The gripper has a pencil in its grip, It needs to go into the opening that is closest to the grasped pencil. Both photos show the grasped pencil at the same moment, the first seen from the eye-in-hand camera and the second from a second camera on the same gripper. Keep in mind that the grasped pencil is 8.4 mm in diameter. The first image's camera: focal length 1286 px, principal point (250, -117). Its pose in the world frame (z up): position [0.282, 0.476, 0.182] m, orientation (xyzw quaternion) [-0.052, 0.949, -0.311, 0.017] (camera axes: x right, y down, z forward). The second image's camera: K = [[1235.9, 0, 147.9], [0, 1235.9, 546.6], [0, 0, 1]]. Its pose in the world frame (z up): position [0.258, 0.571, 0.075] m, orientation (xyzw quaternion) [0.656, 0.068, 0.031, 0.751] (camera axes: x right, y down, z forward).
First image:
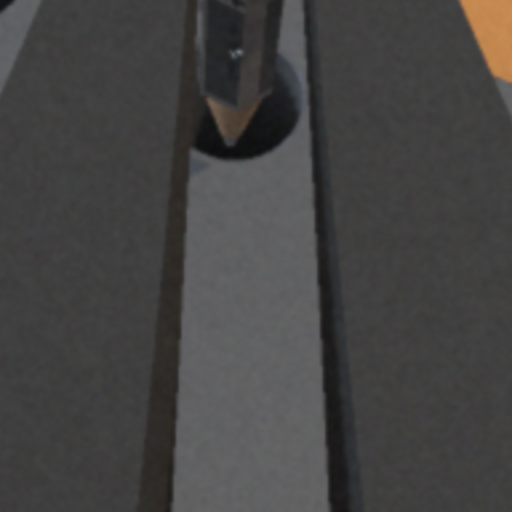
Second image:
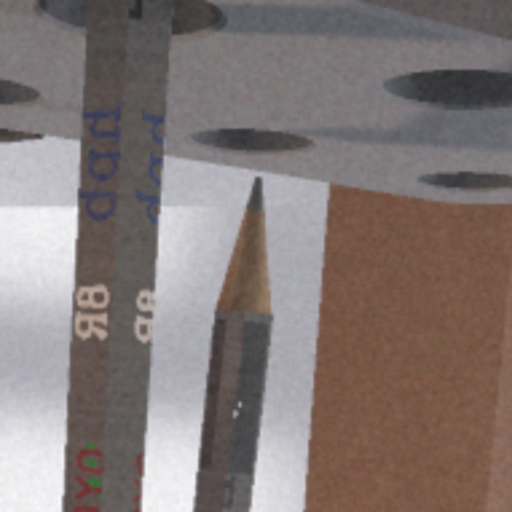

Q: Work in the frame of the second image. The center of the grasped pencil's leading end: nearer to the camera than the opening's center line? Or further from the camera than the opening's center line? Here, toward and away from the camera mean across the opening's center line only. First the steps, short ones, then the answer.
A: The second image: leading end at (258, 177), opening at (250, 142)
The first image: leading end at (230, 143), opening at (235, 96)
Let g be the gap along the axis, d the offset away from the second image's camera, and s the offset to the right in the second image
s ≈ 1.3 mm
In the second image it looks 4.1 mm out along the axis: 0.98 g + 0.19 d = 4.1
In the first image it looks -5.2 mm out along the axis: 0.45 g + 0.89 d - 0.06 s = -5.2
Solving: g = 5.9 mm, d = -8.7 mm
Answer: nearer
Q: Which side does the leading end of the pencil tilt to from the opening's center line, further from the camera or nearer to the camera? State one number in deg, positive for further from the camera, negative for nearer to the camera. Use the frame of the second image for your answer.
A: 1
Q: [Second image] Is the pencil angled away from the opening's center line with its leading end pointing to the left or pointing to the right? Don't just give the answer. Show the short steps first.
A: Leading end at (258, 177)
30 mm back along its center line: (231, 417)
If it were straight, that would be at (241, 418)
The difference has a component of 9.9 px to the left
At about 7.83 px/mm, that's 9.9 / 7.83 = 1.3 mm
Its back end leans asin(1.3 / 30) = 2° that way, so its leading end points to the right
Answer: right
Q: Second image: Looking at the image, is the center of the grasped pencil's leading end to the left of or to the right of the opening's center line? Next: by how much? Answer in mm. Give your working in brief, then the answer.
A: Leading end at (258, 177), opening at (250, 142)
Gap along the axis ≈ 5.8 mm
Pushed straight in, it lands at (262, 129)
Its miss has a component of 10.3 px to the right
Scale that way ≈ 7.84 px/mm
Offset = 10.3 / 7.84 = 1.3 mm
Answer: right, 1.3 mm
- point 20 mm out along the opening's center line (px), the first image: (233, 11)
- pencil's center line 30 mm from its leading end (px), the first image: (240, 10)
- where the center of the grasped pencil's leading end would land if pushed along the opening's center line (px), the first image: (230, 164)
